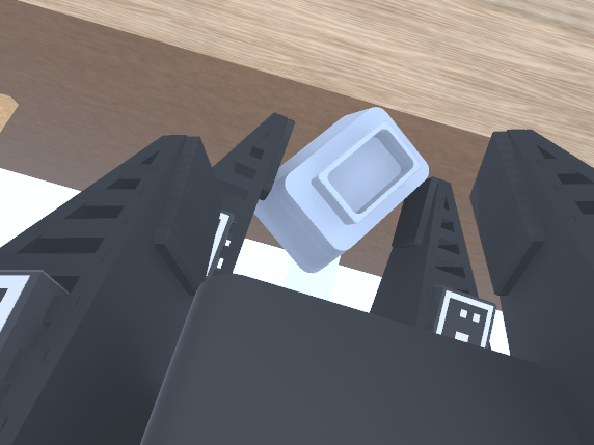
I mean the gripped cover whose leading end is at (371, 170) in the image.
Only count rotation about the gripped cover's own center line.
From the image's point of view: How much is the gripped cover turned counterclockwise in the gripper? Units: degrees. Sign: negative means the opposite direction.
-31

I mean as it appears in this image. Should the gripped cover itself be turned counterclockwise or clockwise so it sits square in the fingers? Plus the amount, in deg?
Counterclockwise, 31°
